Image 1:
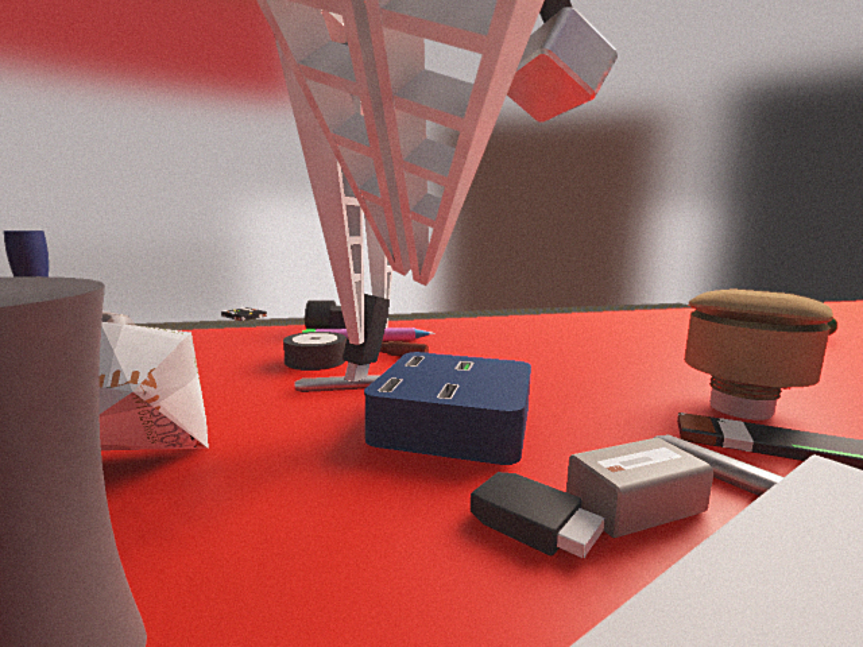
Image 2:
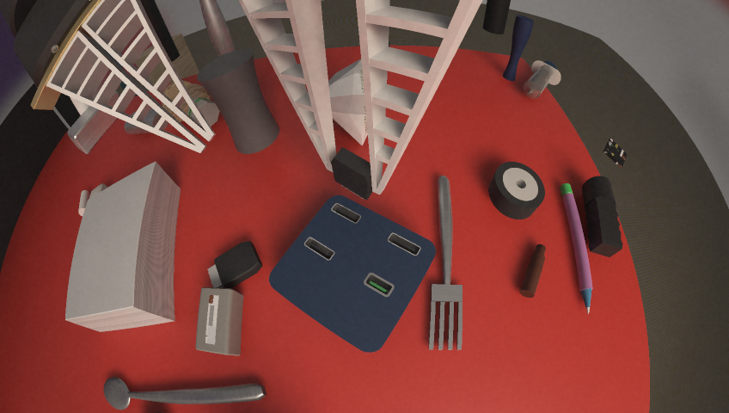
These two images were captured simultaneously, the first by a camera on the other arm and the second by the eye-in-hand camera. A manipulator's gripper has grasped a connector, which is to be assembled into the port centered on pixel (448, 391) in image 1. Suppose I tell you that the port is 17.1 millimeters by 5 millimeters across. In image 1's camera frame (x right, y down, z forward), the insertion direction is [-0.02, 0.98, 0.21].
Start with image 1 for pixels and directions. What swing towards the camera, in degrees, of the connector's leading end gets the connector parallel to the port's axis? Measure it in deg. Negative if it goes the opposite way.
-9.4
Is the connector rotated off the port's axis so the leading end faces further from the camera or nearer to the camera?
Nearer
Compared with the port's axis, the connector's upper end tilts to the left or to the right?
Right
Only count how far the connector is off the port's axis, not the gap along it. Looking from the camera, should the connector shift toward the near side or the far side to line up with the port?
Near side
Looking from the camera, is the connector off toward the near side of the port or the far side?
Far side
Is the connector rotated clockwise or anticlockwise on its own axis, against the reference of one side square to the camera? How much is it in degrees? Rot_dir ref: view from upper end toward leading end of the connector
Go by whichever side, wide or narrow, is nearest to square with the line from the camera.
Clockwise, 19.8°
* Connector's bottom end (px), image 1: (355, 379)
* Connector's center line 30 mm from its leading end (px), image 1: (372, 312)
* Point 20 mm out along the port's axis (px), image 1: (449, 345)
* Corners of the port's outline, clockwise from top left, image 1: (447, 384), (458, 385), (449, 398), (438, 397)
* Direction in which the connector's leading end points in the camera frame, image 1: [-0.24, 0.97, 0.03]
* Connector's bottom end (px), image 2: (354, 189)
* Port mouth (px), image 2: (319, 248)
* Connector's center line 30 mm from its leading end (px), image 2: (354, 168)
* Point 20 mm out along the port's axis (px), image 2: (310, 232)
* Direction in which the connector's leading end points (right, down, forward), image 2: [-0.03, 0.28, 0.96]
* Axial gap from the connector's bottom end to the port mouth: 2.5 mm
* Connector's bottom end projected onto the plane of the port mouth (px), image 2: (354, 191)
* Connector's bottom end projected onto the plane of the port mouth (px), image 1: (355, 384)
